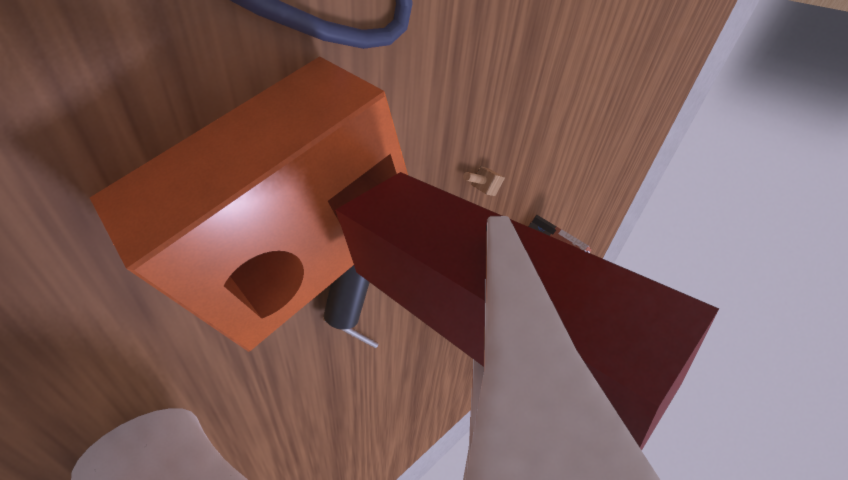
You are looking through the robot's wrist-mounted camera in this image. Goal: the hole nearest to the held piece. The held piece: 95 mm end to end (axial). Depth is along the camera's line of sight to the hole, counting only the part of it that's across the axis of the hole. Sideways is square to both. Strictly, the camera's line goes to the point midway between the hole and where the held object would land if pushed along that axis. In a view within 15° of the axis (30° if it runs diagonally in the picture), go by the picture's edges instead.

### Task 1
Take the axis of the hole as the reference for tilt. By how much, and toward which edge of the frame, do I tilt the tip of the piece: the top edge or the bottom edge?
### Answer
7° toward the top edge
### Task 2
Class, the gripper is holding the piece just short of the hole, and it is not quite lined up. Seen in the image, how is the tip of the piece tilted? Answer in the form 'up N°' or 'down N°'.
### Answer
down 7°
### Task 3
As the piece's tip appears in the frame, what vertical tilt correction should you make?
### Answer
Tip tilted up
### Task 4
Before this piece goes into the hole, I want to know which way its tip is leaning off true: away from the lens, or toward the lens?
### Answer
Away from the lens
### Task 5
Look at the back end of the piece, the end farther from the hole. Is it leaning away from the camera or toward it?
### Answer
Toward it
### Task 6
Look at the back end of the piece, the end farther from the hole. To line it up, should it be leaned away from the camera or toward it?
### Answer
Away
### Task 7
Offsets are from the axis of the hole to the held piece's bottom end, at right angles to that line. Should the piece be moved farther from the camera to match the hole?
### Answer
Yes
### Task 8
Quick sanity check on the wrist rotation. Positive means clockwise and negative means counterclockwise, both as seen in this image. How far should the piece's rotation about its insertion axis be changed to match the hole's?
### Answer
-12°
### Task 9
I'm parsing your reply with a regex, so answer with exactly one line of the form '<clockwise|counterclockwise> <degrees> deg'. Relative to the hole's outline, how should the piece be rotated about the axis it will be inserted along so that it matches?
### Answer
counterclockwise 12 deg
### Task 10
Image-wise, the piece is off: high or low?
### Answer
Low
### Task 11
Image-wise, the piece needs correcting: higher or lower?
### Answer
Higher
